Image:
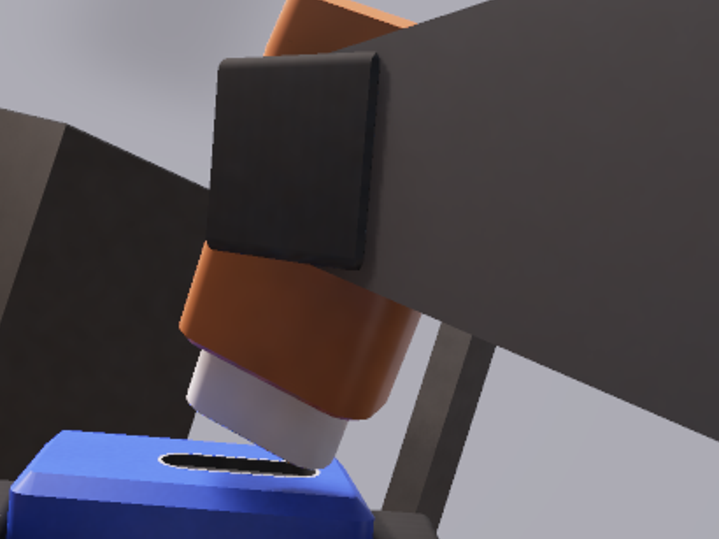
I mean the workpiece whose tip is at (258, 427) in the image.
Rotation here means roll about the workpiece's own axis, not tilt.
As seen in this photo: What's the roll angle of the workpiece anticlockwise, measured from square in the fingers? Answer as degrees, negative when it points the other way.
+21
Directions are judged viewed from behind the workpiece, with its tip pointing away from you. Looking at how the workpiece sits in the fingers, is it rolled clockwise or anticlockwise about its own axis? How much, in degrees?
21° anticlockwise
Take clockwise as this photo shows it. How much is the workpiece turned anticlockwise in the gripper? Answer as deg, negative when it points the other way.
+21
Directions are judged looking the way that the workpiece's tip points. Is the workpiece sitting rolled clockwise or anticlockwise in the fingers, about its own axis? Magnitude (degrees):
21° anticlockwise
